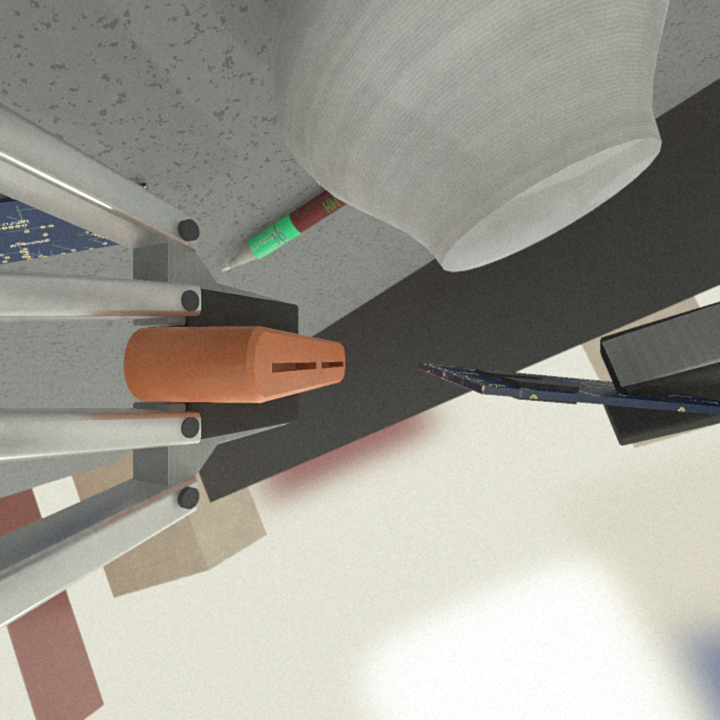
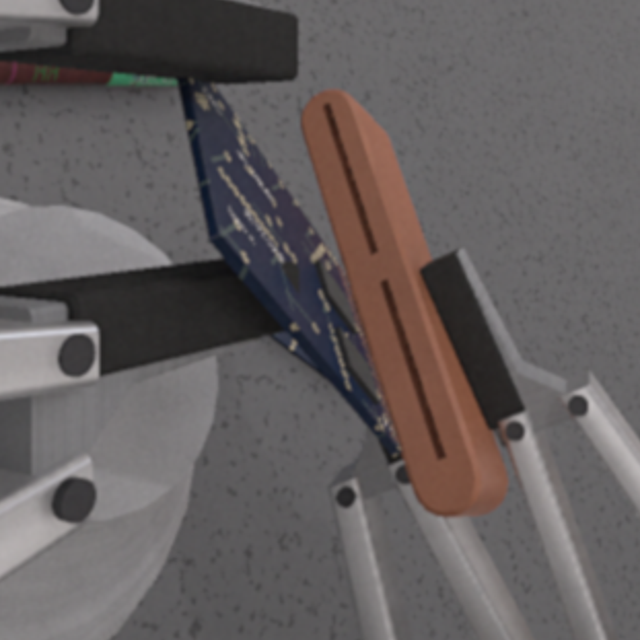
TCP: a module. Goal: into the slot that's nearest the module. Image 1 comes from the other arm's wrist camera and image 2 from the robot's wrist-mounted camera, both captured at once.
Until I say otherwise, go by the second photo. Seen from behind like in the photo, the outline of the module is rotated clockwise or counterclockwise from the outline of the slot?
counterclockwise
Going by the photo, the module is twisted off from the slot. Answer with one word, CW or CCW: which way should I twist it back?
CW
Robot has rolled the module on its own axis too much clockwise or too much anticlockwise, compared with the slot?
anticlockwise
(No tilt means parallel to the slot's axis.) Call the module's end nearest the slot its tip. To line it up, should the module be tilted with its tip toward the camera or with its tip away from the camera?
Tilt it 8.1° with its tip away from the camera.
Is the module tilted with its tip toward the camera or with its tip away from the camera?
It's tilted 8.1° with its tip toward the camera.
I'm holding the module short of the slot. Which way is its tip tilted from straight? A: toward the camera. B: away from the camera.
A
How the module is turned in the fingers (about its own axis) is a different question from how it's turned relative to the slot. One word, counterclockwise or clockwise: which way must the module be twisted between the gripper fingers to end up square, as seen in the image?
clockwise
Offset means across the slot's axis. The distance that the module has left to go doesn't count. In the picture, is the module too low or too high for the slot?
It's too low in the picture.
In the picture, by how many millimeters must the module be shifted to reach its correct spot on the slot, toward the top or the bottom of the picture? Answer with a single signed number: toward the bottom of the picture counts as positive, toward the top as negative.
-1 mm
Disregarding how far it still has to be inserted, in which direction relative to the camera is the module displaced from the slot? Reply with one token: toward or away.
toward
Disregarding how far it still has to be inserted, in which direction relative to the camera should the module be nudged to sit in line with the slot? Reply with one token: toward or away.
away
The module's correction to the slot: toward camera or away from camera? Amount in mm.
Away from camera, 4 mm.
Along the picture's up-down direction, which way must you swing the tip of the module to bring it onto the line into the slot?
Upward
